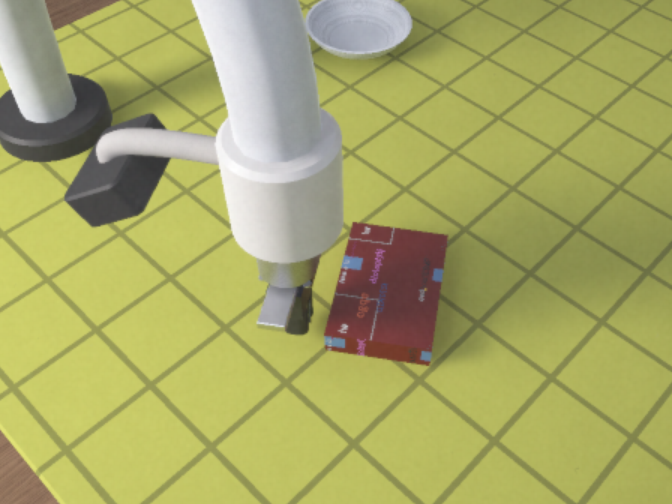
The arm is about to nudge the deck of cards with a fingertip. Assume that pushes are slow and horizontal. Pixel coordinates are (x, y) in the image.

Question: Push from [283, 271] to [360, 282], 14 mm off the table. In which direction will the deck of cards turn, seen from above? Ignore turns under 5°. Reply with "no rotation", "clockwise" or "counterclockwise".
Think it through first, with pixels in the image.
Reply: In the image, it goes mostly right.
The center of mass is at [389, 290].
The push's line passes through the center of mass.
Pushing right, through the center of mass, slides it with almost no turn.
Answer: no rotation
